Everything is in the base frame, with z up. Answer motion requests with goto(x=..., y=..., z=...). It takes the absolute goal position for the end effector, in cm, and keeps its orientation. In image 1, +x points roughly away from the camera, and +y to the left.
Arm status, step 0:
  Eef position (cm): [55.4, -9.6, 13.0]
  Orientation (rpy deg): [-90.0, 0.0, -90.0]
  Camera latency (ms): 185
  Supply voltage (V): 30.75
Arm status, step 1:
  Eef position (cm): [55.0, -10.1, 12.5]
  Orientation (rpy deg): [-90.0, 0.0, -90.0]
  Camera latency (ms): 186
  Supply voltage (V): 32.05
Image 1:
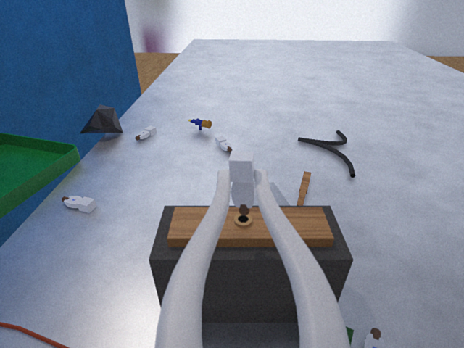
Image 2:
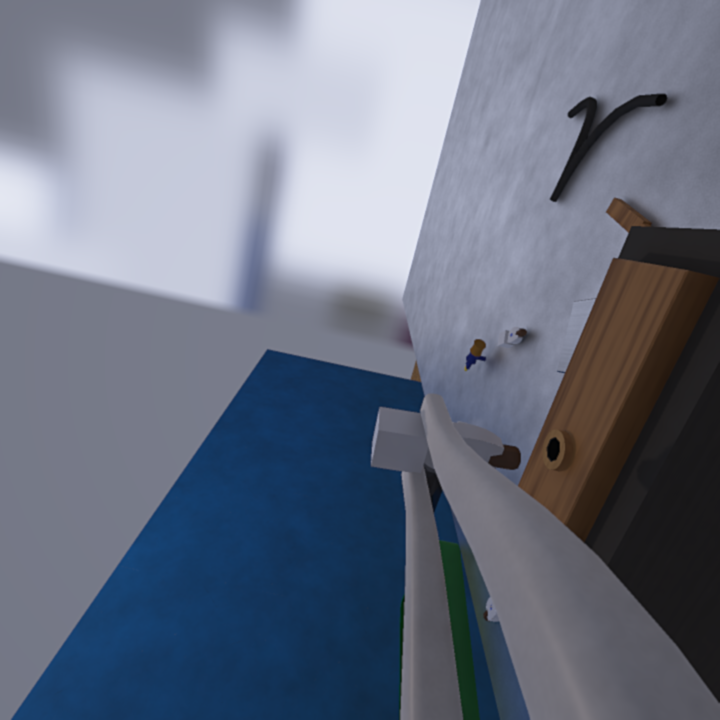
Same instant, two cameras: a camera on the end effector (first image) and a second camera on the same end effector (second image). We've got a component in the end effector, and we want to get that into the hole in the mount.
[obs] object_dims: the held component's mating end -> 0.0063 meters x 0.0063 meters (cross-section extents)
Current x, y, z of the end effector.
[55.0, -10.1, 12.5]

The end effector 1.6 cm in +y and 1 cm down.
goto(x=55.0, y=-8.5, z=11.5)

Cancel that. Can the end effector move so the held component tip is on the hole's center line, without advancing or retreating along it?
goto(x=56.1, y=-10.1, z=12.5)
